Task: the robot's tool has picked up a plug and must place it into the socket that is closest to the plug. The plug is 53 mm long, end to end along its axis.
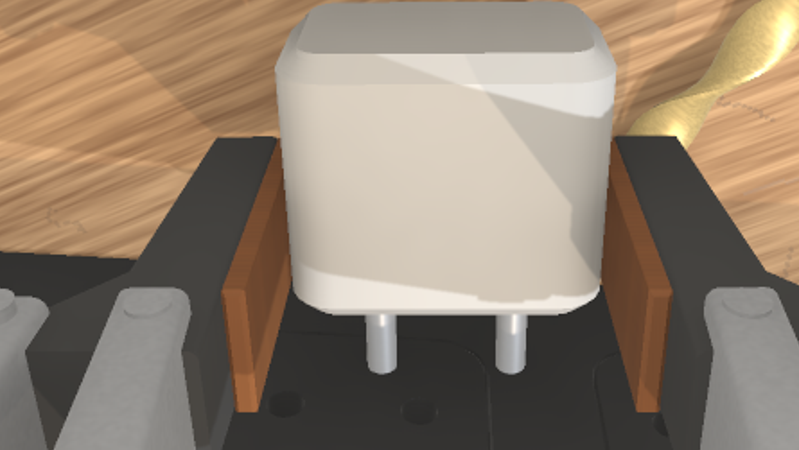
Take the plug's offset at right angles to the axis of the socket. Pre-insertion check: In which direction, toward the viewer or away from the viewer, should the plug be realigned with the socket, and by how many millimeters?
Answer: Toward the viewer, 8 mm
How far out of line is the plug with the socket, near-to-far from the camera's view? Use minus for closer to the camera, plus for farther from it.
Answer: +8 mm
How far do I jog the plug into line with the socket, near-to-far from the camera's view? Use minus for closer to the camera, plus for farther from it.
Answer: -8 mm
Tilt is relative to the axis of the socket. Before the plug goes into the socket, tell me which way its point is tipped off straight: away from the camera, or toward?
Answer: Toward
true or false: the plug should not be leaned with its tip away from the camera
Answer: false
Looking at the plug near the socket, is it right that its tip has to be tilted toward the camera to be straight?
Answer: No
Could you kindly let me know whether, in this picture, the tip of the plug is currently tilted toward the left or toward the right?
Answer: The tip is tilted toward the right.
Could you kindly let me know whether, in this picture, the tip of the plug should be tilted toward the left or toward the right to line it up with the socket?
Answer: The tip should be tilted toward the left.
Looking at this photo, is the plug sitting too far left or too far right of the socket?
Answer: It's sitting too far right.
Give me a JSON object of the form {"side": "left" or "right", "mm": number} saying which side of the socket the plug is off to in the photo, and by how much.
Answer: {"side": "right", "mm": 13}
